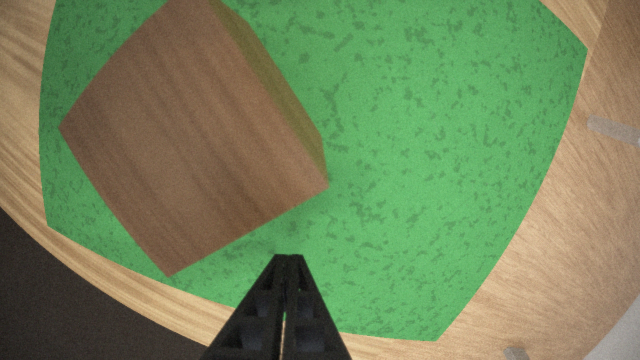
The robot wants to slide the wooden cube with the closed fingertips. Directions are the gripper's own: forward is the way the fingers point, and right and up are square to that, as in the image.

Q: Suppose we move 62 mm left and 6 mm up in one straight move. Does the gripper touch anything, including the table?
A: No

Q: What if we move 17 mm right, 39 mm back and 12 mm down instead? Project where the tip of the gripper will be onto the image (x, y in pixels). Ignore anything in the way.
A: [330, 353]

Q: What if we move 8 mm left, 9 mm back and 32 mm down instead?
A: [275, 326]

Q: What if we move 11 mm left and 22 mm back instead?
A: [257, 301]
